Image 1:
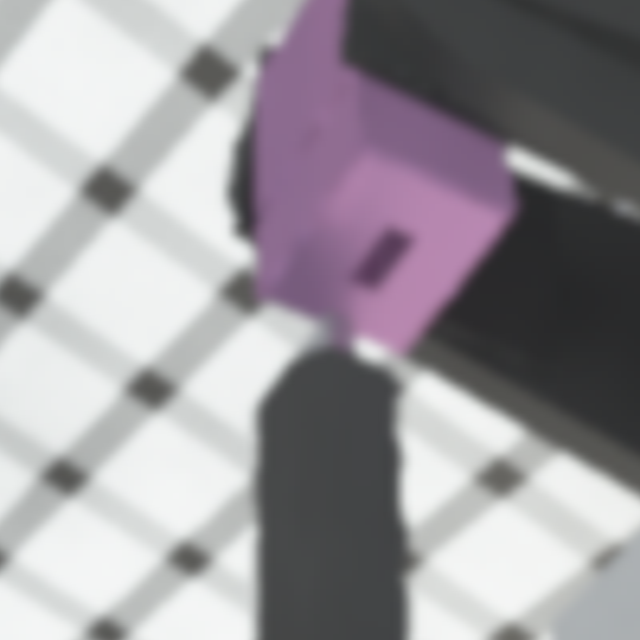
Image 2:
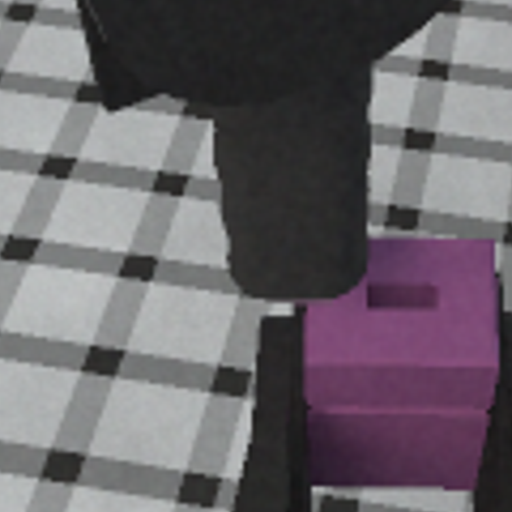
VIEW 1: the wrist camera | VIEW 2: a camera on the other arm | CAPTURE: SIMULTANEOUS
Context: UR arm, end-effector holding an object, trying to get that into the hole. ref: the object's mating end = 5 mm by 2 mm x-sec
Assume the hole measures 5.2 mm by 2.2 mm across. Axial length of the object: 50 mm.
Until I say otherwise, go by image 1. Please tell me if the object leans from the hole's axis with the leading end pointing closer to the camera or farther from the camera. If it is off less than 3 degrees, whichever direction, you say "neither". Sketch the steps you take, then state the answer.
If it were straight, the object would be seen about 44° from end-on
It's seen about 44° from end-on
Its tail end leans 44 - 44 = 0°
So: neither
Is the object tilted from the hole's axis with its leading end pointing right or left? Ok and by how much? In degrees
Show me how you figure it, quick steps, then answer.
Leading end at (324, 337)
20 mm back along its center line: (330, 570)
If it were straight, that would be at (330, 570)
The difference has a component of 0.0 px right
At about 16.44 px/mm, that's 0.0 / 16.44 = 0.0 mm
Its tail end leans asin(0.0 / 20) = 0° that way
So: 0 degrees
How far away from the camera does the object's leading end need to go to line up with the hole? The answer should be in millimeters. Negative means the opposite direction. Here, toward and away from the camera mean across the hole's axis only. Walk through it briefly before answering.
Image 1: leading end at (324, 337), hole at (382, 259)
Image 2: leading end at (300, 293), hole at (401, 296)
Let g be the gap along the axis, d the offset away from image 1's camera, and s the offset to the right in image 1
s ≈ -3.9 mm
In image 1 it looks 4.8 mm out along the axis: 0.67 g + 0.74 d + 0.02 s = 4.8
In image 2 it looks -0.2 mm out along the axis: 0.52 g - 0.48 d - 0.71 s = -0.2
Solving: g = 0.2 mm, d = 6.4 mm
So: -6.4
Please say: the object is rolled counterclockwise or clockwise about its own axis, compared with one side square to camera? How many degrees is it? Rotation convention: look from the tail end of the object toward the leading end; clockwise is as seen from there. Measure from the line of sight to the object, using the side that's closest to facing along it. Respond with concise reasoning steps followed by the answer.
Across its leading end, its midline runs from (311, 332) to (337, 342)
Square to the camera, that would run from (309, 337) to (339, 337)
So it's rolled about 30° clockwise
So: Clockwise, 30 degrees
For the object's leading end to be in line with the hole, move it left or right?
Right
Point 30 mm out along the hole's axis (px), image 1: (400, 629)
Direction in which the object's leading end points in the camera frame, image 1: [-0.02, -0.82, 0.57]
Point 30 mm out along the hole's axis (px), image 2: (421, 16)
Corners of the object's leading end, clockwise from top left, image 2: (267, 280), (334, 282), (333, 305), (265, 303)
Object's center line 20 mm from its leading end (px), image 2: (291, 124)
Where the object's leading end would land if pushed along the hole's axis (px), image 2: (300, 294)
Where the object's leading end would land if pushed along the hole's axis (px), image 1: (324, 335)
